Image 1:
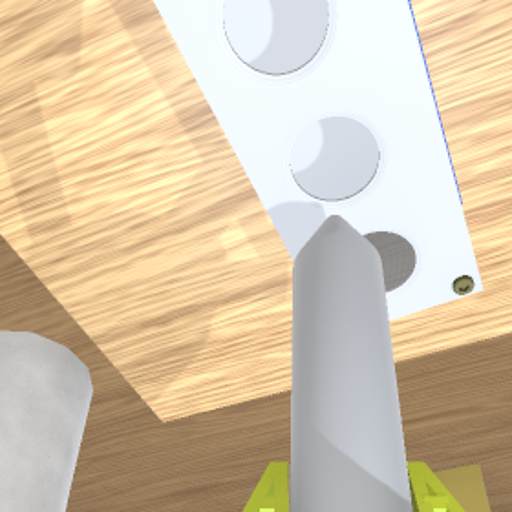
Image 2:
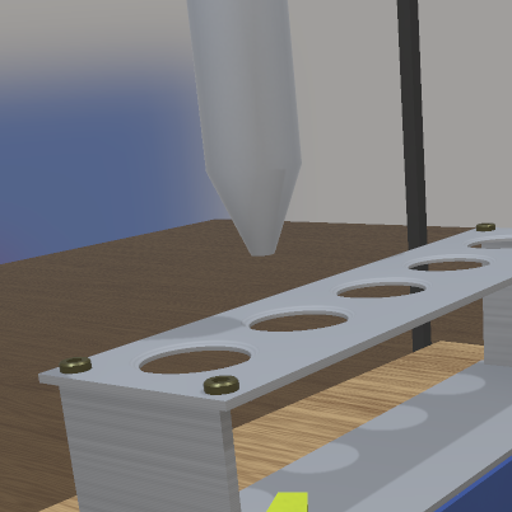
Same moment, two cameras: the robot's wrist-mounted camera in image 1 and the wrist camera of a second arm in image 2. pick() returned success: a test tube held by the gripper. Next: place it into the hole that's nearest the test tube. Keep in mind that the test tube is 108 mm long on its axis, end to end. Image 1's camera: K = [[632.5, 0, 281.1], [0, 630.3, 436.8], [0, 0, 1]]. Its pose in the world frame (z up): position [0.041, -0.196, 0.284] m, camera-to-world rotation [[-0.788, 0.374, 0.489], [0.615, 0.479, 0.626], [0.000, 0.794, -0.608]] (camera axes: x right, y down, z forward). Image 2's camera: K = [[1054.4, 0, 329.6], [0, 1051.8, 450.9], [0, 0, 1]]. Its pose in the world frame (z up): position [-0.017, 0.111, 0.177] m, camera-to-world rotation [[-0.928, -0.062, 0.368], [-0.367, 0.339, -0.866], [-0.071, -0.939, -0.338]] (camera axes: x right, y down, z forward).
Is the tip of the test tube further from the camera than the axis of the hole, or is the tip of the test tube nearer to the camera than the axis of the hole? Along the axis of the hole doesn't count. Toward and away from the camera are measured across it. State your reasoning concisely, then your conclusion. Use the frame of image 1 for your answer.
Image 1: tip at (334, 223), hole at (334, 163)
Image 2: tip at (262, 254), hole at (298, 317)
Let g be the gap along the axis, d the offset away from image 1's camera, and s the offset to the right in image 1
s ≈ -1.5 mm
In image 1 it looks 14.6 mm out along the axis: 0.49 g + 0.87 d + 0.01 s = 14.6
In image 2 it looks 15.2 mm out along the axis: 0.98 g - 0.13 d - 0.17 s = 15.2
Solving: g = 16.3 mm, d = 7.6 mm
So: Further
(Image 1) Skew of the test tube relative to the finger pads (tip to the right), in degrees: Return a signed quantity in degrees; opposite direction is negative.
1
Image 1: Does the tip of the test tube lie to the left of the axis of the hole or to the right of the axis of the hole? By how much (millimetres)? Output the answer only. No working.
1.5 mm left
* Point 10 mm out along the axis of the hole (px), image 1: (336, 183)
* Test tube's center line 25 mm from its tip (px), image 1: (337, 285)
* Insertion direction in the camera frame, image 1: [0.00, -0.79, 0.61]
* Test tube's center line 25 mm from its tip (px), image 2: (251, 142)
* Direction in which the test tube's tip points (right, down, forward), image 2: [0.08, 0.94, 0.32]
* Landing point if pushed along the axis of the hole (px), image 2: (269, 323)
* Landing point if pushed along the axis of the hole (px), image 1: (331, 189)
